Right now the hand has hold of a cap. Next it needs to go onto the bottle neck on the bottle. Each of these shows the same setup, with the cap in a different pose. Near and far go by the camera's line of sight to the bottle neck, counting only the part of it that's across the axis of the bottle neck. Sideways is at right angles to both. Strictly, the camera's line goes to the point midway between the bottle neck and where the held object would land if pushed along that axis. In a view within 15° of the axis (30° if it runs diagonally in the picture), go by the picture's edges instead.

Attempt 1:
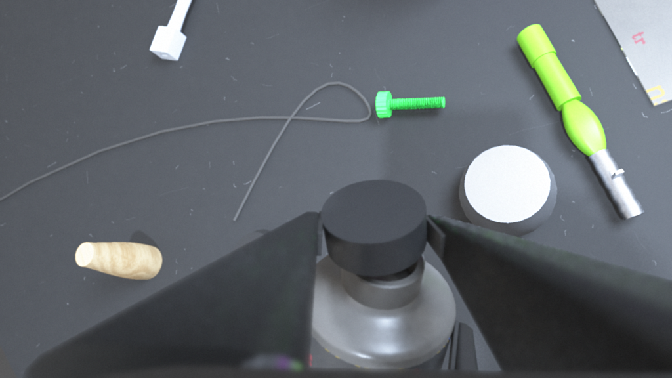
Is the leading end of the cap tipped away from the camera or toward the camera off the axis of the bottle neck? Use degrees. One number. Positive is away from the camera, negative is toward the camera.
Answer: 2
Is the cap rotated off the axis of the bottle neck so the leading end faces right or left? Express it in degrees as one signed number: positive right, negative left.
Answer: 10
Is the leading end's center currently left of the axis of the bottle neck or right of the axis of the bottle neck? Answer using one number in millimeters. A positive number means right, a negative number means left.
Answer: -3.0
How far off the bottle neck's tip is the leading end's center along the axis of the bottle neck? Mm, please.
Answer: 5.9 mm

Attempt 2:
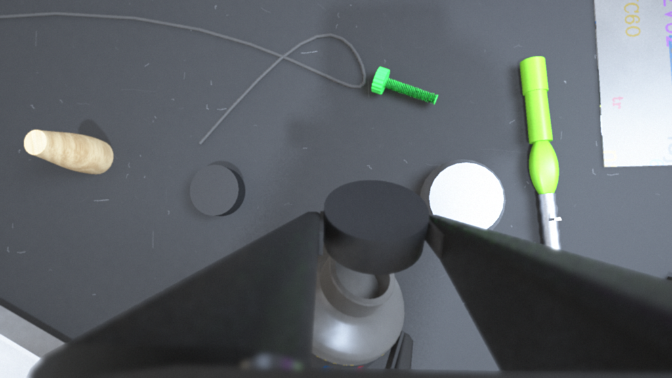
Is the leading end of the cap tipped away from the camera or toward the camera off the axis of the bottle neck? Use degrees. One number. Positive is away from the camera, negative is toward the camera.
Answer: -2
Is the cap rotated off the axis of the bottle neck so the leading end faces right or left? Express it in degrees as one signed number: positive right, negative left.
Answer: 24
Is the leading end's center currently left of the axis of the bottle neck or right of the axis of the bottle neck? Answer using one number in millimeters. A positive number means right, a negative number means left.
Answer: -3.7
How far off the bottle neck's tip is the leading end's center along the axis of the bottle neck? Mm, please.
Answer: 23.5 mm

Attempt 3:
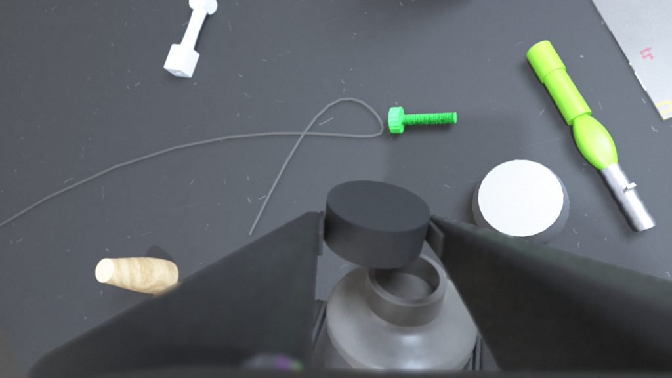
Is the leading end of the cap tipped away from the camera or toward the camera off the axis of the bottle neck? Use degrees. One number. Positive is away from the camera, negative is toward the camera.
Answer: -7
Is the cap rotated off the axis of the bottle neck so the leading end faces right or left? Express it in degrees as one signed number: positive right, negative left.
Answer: -4
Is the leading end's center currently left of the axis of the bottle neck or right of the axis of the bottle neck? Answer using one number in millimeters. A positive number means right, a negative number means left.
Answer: -11.8
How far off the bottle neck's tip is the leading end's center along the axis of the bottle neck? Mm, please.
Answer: 14.0 mm

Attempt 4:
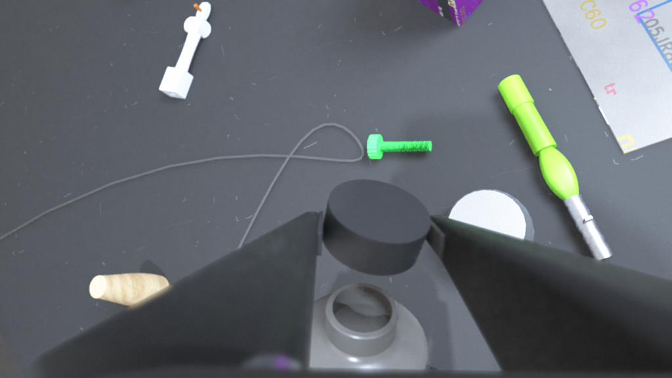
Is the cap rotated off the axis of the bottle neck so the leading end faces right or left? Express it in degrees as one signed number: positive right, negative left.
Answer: -9
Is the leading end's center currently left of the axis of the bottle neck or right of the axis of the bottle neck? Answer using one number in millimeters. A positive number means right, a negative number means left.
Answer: 0.4
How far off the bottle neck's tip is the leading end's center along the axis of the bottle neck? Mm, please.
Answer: 32.2 mm

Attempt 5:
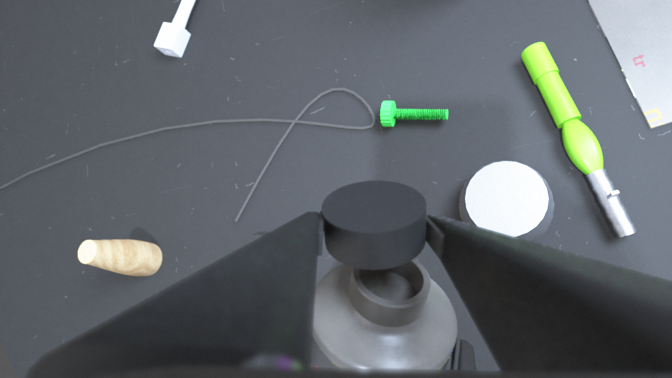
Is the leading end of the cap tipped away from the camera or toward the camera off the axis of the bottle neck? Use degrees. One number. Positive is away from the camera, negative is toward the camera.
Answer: -5
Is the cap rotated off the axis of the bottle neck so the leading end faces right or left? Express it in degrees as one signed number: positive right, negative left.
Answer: 11
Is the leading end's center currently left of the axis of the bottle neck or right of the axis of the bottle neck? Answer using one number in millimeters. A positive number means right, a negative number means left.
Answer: -7.1
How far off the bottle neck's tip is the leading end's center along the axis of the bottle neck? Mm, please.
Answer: 14.7 mm

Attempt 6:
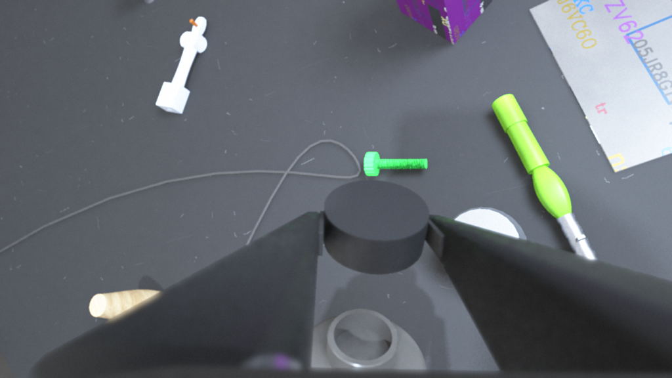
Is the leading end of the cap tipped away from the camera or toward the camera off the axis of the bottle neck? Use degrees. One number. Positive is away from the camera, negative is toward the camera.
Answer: 0
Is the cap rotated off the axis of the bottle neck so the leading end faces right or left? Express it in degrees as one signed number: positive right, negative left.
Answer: 0
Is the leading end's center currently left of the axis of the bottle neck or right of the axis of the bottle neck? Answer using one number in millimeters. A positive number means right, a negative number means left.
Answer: 0.1
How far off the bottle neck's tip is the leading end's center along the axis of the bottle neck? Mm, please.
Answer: 43.0 mm

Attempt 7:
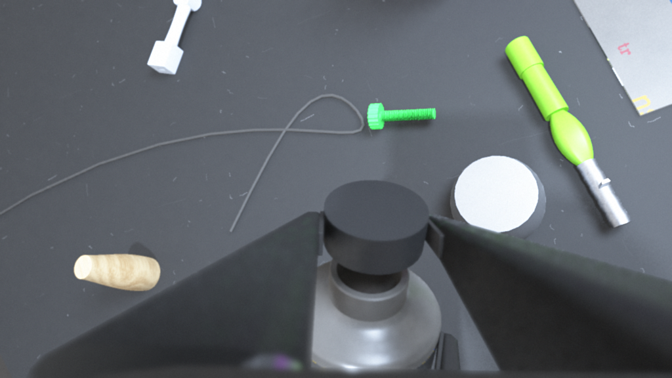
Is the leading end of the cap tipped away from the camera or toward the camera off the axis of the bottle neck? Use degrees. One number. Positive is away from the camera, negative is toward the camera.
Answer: 0
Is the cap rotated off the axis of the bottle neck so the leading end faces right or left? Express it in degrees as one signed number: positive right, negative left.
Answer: 0
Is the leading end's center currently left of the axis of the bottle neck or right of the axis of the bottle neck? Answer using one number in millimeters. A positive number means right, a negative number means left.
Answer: 0.2
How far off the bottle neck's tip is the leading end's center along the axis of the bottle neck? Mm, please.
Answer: 11.7 mm
